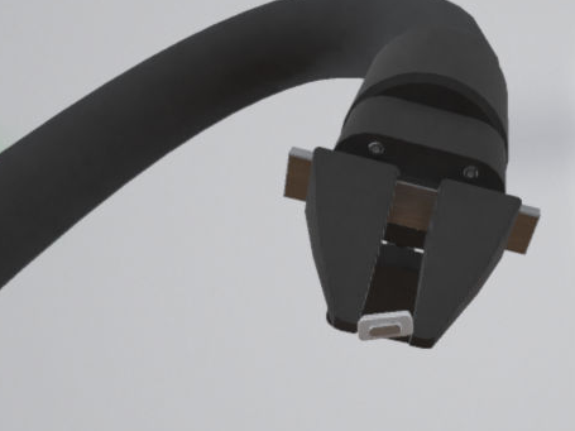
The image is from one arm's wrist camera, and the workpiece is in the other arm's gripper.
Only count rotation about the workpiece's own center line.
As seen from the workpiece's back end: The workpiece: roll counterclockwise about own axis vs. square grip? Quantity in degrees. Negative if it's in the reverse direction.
-19
